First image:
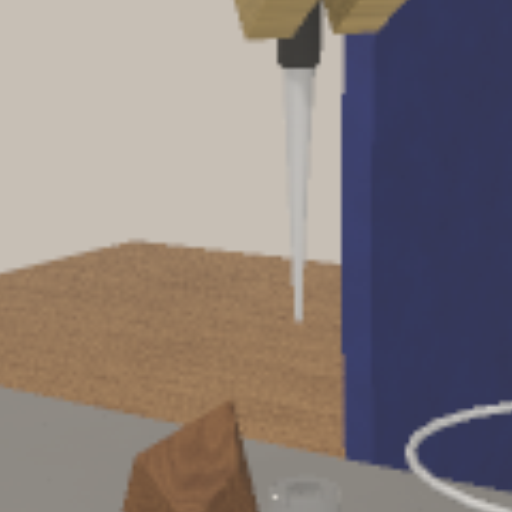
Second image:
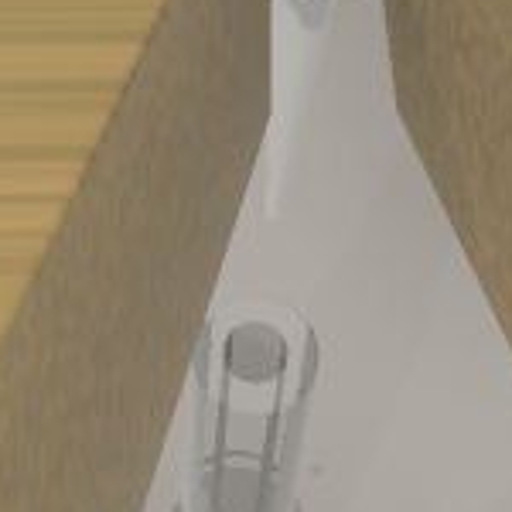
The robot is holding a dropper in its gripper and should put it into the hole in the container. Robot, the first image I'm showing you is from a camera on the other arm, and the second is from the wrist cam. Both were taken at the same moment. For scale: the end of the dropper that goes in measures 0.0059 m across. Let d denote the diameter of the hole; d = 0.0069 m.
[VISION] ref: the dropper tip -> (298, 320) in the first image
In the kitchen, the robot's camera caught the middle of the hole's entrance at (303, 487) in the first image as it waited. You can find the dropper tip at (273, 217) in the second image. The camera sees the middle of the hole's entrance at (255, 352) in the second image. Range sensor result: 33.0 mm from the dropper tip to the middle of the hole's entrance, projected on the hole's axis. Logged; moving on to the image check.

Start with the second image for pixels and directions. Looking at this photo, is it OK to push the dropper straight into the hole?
Yes. It's lined up and straight, so guide it straight in.
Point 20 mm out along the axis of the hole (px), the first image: (299, 387)
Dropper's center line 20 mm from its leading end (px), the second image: (285, 118)
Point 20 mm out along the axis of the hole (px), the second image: (264, 274)
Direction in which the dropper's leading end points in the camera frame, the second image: [-0.05, 0.56, 0.83]
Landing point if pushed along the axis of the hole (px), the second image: (257, 351)
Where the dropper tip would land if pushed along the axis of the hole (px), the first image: (304, 487)
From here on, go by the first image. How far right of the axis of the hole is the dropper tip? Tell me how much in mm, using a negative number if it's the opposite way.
0.1
